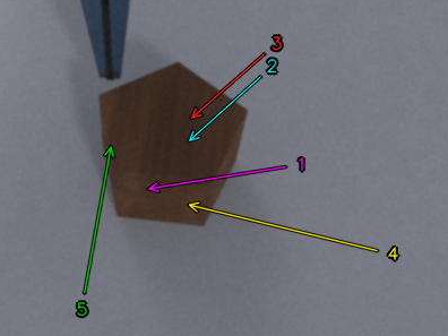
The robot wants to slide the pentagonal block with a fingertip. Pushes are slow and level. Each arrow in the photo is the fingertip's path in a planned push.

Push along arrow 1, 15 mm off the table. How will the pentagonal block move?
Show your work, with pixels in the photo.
The push goes from (285, 166) to (149, 188).
In the photo, it goes mostly left.
The center of mass is at (168, 148). Projected to the push's height, it's at (168, 143).
The push's line passes below the center of mass.
Pushing left, below the center of mass, turns it clockwise.
Answer: It slides, and turns clockwise by about 40° (seen from above).
